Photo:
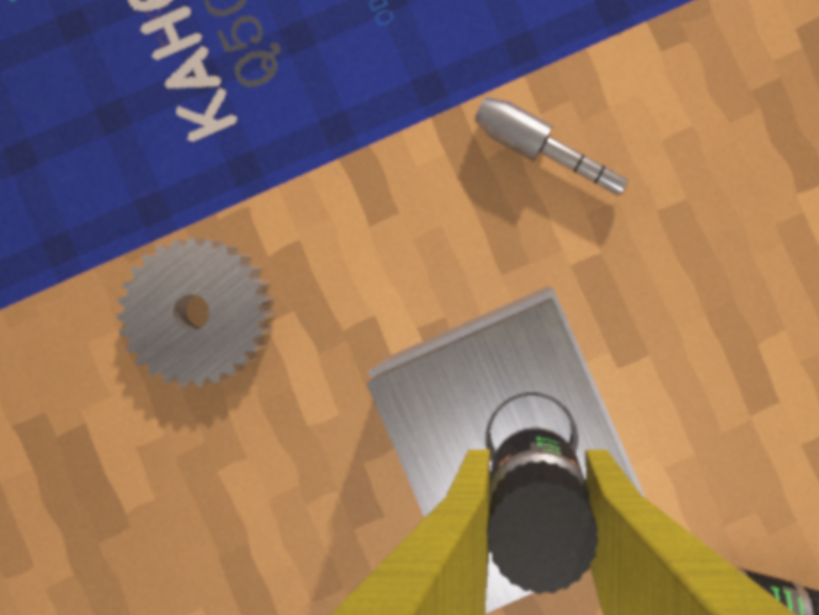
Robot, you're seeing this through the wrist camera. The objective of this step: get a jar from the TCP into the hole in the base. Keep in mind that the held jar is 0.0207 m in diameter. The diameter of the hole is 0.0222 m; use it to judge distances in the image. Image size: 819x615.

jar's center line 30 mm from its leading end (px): (541, 523)
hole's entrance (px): (531, 439)

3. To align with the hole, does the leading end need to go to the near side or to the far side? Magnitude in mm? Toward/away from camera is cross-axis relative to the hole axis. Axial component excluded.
near side, 1.7 mm

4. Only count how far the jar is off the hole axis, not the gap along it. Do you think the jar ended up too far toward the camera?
No
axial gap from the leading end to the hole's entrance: 18.7 mm

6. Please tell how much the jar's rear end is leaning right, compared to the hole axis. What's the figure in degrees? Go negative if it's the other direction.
0

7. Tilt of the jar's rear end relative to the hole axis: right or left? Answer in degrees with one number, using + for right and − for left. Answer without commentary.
0
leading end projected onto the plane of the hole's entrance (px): (532, 445)
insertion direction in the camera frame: [0.00, 0.02, 1.00]
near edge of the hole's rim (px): (526, 397)

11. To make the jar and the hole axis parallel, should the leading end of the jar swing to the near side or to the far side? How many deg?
0°

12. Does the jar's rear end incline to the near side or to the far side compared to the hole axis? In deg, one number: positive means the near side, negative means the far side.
0
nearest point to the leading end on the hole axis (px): (534, 461)
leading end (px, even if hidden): (534, 469)
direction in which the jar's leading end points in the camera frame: [0.00, 0.02, 1.00]
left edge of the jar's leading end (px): (499, 473)
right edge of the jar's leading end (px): (570, 465)
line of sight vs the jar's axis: 18°
